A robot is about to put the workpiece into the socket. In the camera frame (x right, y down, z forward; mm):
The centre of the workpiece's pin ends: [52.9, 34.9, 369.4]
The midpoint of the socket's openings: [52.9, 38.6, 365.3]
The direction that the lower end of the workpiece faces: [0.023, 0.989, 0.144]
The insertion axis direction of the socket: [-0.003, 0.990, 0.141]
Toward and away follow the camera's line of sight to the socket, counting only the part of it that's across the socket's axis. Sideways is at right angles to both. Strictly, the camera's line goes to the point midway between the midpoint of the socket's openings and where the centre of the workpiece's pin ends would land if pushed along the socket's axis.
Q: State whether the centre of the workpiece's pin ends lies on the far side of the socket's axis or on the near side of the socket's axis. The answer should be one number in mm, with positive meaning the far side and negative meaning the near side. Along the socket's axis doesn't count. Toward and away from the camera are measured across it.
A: 4
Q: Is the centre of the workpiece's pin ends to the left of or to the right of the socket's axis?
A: left
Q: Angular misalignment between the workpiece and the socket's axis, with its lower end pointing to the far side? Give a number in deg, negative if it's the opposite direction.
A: 0
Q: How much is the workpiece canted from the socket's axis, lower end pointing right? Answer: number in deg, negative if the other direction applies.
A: 1
